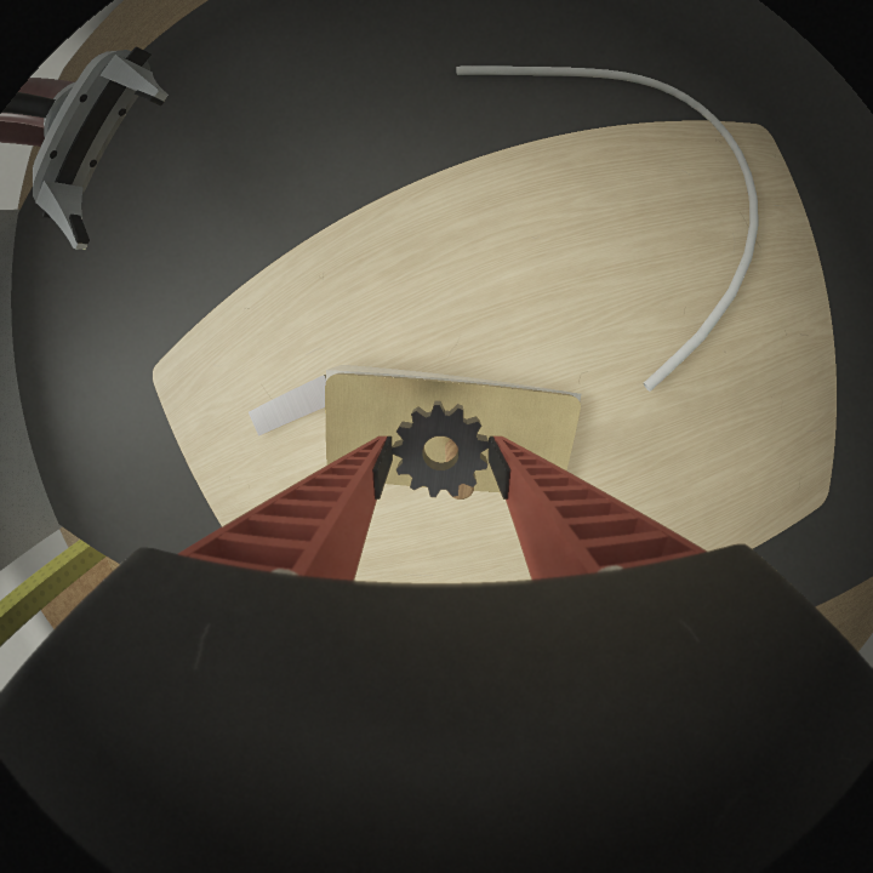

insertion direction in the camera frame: [0.00, -0.34, 0.94]
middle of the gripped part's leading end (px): [441, 446]
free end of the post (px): [461, 489]
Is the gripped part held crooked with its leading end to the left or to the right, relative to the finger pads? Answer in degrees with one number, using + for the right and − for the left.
+2
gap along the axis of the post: 13 mm
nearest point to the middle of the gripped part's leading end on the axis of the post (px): [463, 506]
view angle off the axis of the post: 29 deg
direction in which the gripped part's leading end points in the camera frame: [0.04, -0.27, 0.96]
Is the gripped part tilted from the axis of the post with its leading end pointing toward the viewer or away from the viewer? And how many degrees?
away, 4 deg
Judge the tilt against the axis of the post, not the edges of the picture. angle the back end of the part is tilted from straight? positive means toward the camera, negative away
+4°
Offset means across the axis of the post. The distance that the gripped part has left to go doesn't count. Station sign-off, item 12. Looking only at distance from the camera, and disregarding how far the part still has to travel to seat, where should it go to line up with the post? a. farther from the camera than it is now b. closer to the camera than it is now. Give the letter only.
a
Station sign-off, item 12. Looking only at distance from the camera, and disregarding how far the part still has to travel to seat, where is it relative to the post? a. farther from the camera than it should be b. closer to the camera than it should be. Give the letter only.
b
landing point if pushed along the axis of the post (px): [440, 434]
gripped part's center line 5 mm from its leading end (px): [440, 450]
